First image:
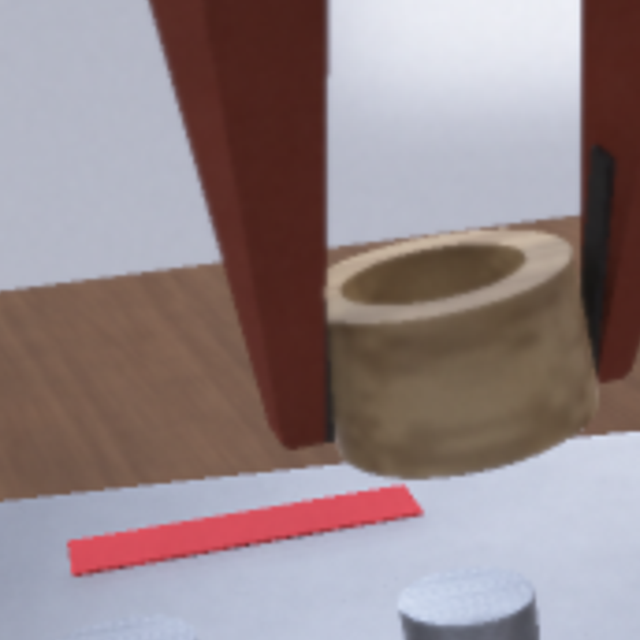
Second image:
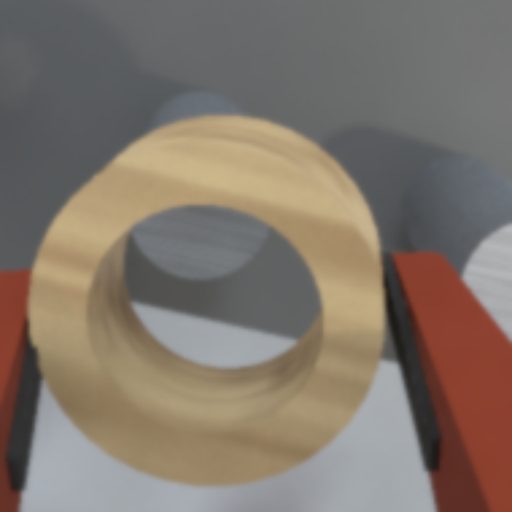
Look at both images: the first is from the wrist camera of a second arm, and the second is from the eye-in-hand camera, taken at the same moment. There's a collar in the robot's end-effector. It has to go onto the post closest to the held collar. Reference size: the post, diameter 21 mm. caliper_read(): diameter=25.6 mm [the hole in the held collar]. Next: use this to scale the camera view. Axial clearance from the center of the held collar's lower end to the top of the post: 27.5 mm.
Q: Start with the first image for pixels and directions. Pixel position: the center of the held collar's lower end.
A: [470, 422]

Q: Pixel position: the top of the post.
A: [467, 594]

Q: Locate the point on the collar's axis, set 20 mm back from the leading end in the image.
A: [436, 285]

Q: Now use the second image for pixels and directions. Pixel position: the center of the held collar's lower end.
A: [225, 269]

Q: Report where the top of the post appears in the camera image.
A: [199, 209]

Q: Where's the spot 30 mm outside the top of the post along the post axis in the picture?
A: [199, 260]

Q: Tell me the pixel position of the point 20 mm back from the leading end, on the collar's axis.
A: [206, 317]

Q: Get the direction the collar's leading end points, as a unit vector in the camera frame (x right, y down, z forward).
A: [0.09, -0.28, 0.96]

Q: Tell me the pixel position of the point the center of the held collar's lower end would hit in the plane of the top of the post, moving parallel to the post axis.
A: [222, 221]

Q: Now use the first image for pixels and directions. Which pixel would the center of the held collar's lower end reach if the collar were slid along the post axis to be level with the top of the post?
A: [491, 593]

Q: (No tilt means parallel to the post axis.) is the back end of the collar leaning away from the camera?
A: no

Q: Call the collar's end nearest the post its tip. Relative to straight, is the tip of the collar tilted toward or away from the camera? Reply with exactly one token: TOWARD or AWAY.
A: AWAY

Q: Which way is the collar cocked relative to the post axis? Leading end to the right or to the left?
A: Right

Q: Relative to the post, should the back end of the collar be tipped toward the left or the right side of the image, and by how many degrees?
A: Toward the right side, 6.6 degrees

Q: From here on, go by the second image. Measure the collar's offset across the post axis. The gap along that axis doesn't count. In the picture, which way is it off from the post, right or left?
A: right

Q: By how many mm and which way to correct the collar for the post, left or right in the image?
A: 3.2 mm left
